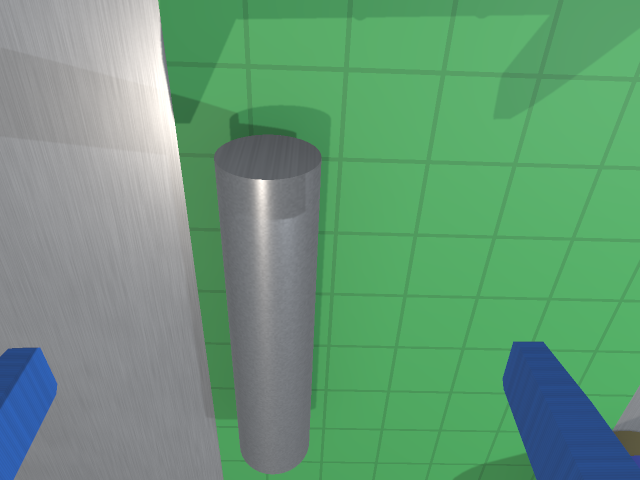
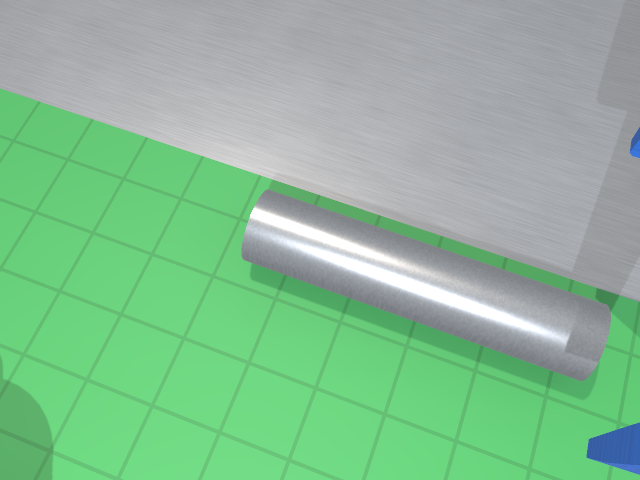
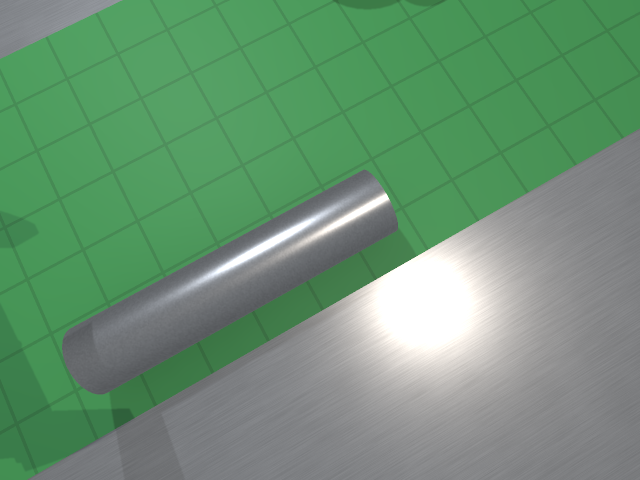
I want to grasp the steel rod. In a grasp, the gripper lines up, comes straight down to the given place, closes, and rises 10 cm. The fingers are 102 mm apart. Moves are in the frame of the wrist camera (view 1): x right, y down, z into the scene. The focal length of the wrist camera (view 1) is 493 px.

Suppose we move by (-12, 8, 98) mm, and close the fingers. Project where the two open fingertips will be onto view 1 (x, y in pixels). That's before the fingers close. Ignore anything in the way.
(149, 326) and (391, 323)

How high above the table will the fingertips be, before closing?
16 mm

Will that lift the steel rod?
Yes

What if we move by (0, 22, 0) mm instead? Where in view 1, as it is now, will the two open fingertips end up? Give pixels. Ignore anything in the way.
(49, 465) and (507, 460)

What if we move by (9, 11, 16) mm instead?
(116, 395) and (518, 390)

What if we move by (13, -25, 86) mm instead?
(200, 247) and (457, 244)
